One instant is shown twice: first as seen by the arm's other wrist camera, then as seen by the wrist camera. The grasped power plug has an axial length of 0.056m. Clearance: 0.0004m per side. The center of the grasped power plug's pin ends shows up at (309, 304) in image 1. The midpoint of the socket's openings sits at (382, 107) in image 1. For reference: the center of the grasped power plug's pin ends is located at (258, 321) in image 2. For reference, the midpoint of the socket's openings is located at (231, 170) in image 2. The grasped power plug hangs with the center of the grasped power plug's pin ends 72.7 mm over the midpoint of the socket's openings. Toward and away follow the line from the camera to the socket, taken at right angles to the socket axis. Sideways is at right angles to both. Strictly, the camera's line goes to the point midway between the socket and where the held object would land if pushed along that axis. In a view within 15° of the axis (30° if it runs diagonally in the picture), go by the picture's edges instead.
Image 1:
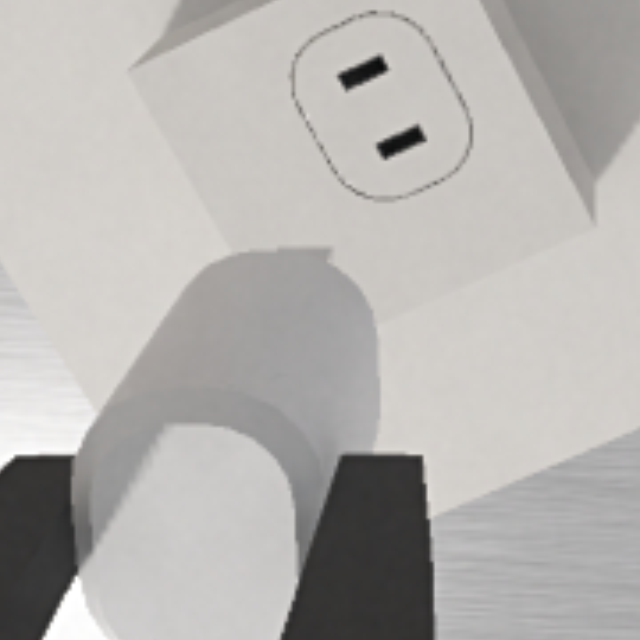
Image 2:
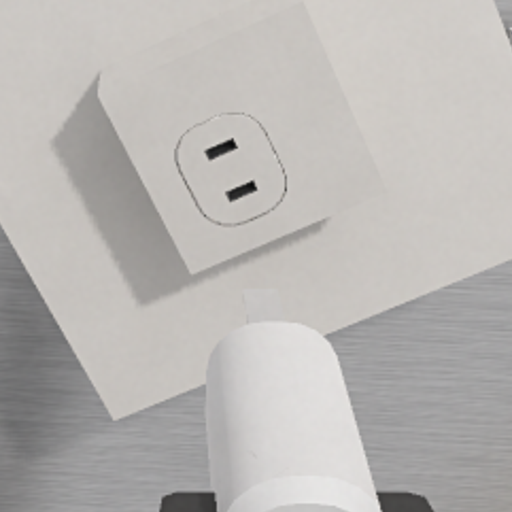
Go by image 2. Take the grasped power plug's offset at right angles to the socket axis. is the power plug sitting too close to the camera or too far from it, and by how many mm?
too close to the camera, 1.7 mm
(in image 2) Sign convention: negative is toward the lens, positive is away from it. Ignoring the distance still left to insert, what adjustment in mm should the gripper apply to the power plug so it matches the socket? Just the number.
1.7
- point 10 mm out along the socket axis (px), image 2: (234, 186)
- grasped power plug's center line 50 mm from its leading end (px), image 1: (210, 516)
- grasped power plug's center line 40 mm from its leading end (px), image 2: (287, 483)
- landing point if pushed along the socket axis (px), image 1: (387, 117)
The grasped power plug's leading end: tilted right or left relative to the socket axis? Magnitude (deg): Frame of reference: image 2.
right, 1°
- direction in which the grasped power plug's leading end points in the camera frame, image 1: [0.00, -0.25, 0.97]
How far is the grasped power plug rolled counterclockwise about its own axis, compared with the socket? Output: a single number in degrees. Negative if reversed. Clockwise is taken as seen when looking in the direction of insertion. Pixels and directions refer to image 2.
-26
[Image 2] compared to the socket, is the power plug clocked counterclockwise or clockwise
clockwise
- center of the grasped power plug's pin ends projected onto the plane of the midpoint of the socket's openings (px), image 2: (228, 164)
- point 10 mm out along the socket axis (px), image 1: (373, 127)
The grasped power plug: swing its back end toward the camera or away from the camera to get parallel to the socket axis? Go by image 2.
toward
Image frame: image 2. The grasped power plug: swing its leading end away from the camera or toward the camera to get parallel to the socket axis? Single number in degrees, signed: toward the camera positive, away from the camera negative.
-2
